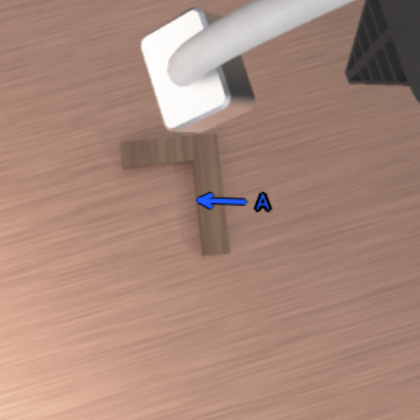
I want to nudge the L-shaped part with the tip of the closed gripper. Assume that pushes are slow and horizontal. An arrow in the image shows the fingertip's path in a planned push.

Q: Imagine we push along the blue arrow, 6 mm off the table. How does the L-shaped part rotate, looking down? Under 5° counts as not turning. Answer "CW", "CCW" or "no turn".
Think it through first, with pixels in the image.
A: The push goes from [244, 201] to [199, 200].
In the image, it goes mostly left.
The center of mass is at [189, 179].
The push's line passes below the center of mass.
Pushing left, below the center of mass, turns it clockwise.
Answer: CW
